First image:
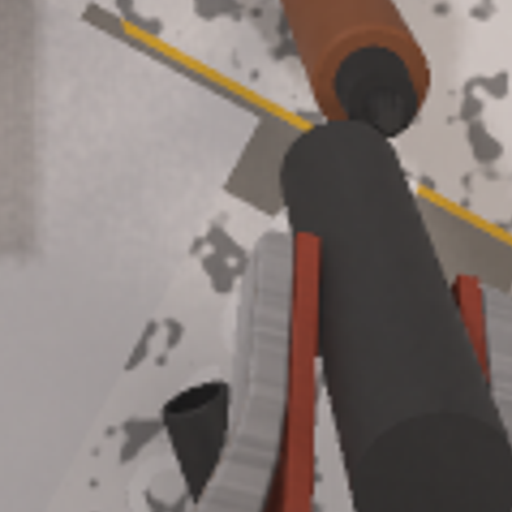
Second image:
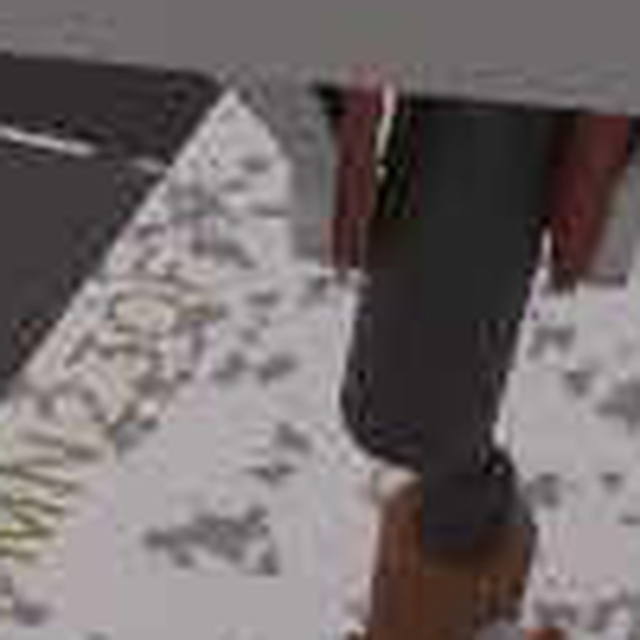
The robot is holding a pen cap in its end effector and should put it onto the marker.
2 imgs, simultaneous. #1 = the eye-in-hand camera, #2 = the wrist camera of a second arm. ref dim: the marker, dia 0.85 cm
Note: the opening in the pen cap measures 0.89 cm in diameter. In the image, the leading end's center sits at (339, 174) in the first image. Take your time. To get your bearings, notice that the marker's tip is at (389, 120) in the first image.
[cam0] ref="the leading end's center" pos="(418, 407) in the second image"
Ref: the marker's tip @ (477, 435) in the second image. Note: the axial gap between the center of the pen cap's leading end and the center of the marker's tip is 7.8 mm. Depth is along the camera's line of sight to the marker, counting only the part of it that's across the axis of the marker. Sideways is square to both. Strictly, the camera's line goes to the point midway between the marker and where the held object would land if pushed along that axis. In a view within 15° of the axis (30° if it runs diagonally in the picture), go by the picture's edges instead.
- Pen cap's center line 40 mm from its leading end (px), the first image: (415, 417)
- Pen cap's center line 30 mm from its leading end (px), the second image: (476, 148)
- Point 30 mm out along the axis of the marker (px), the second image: (528, 171)
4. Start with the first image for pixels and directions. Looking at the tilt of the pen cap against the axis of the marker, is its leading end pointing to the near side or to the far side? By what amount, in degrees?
Near side, 4°
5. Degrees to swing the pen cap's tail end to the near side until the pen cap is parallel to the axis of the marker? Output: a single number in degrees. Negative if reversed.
4
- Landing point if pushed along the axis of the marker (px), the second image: (408, 470)
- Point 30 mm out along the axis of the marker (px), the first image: (447, 244)
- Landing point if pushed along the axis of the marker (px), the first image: (329, 145)
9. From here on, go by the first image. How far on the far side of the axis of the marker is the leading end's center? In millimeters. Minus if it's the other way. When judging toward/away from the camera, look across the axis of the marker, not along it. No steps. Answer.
0
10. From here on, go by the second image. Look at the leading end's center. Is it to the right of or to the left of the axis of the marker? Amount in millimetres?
Left, 5 mm
